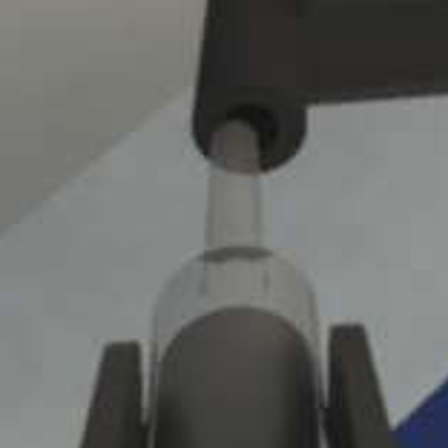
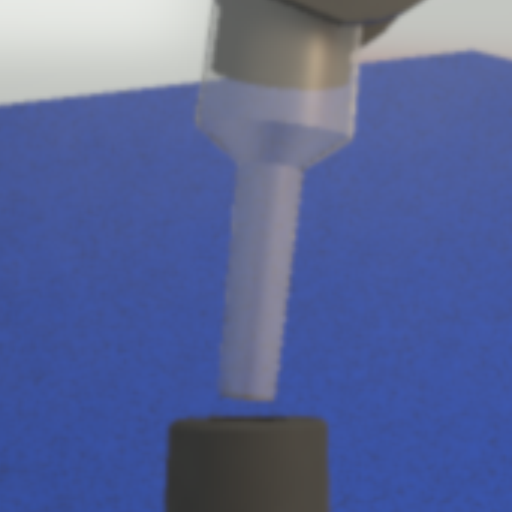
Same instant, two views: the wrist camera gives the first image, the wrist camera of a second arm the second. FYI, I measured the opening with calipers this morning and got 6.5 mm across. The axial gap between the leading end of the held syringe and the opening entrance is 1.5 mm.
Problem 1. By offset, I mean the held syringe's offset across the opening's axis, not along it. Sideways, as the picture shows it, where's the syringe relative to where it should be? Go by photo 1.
Too far left
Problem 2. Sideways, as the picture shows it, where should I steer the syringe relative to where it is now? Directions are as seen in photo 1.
Further right
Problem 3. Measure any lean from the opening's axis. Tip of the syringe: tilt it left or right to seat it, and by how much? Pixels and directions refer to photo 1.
Right by 4°
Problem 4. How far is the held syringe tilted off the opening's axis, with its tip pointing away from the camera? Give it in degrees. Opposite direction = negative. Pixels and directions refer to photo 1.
5
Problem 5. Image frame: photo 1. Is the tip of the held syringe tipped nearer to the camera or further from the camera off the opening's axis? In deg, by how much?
further, 5°
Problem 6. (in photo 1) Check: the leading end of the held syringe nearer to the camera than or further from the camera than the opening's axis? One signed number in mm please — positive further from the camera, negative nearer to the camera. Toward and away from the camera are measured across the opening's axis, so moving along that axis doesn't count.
0.2
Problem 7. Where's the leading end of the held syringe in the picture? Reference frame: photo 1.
x=233, y=140
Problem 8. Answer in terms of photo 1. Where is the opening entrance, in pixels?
x=249, y=128
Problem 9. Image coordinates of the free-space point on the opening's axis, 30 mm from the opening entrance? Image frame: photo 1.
x=232, y=427
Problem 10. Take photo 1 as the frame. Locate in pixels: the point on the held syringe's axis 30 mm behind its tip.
x=236, y=421
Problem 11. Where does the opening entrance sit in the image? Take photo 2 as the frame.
x=248, y=419
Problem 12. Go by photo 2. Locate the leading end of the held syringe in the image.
x=245, y=397
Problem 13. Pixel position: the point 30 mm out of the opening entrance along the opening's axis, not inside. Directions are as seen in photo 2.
x=256, y=50
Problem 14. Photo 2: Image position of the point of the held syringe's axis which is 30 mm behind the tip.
x=284, y=36
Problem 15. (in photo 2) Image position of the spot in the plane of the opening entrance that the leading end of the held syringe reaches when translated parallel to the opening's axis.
x=245, y=418
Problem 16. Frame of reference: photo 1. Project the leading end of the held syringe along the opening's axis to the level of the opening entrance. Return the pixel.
x=234, y=129
